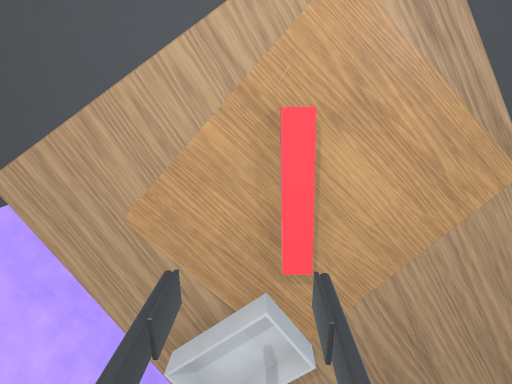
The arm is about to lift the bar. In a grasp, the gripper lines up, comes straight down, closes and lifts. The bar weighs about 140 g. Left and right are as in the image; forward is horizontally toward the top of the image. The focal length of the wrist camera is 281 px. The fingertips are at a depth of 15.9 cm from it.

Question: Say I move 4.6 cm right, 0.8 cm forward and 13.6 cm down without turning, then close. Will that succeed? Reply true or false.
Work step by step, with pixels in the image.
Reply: Open fingertips: (262, 199) and (336, 199)
Their height above the table: 3.1 cm
Way in: clear.
Between the pads: nothing. They close 0.5 cm short of it.
Answer: false

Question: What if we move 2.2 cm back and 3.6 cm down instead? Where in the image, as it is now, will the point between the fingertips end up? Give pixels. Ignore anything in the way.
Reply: (250, 282)

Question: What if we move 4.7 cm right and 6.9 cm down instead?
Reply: (311, 235)
